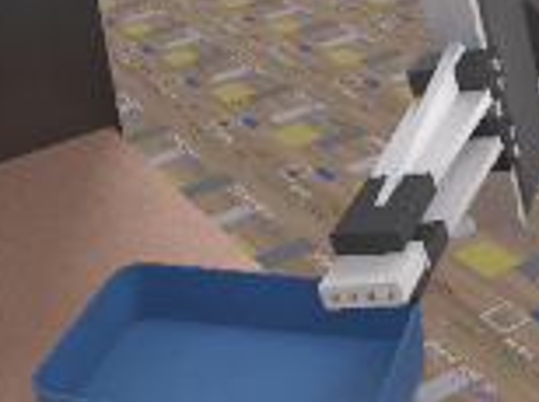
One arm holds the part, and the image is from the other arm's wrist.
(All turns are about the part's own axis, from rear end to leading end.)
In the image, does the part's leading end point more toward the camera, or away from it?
Toward
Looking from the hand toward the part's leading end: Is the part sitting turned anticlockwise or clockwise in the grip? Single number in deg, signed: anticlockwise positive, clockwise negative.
-2
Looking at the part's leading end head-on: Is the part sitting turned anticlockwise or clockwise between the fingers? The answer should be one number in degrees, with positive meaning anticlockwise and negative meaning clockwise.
2
